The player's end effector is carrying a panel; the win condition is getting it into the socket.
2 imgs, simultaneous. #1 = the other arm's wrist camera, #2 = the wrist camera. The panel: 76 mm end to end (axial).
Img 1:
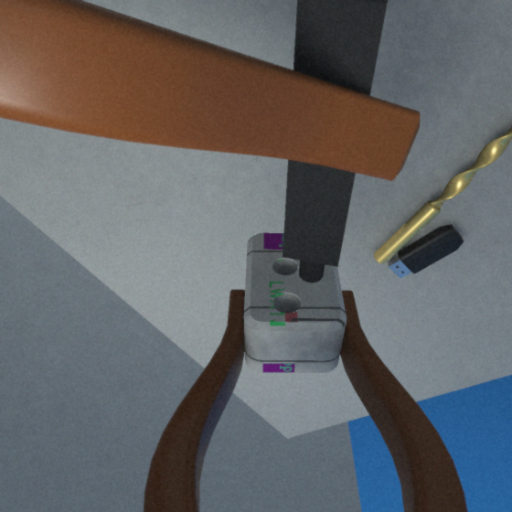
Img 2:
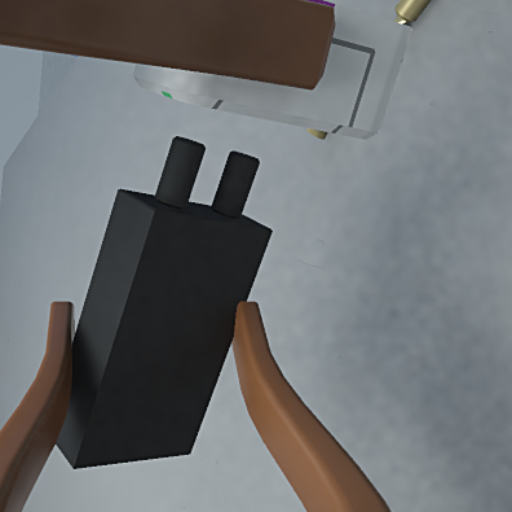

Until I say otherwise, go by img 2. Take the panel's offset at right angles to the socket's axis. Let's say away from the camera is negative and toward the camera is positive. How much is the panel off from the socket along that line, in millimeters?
-9.2 mm
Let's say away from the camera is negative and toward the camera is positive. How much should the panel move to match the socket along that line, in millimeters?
+9.2 mm
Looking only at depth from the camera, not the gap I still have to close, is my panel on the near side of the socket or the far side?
It's on the far side.
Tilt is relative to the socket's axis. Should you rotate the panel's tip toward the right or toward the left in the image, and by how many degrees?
Toward the left, 4°
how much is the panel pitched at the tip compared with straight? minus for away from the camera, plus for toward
-2°
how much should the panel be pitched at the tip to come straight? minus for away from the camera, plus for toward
+2°
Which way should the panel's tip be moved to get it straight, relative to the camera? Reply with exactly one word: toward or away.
toward
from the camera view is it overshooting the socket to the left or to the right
to the left
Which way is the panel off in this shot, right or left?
It's off to the left.
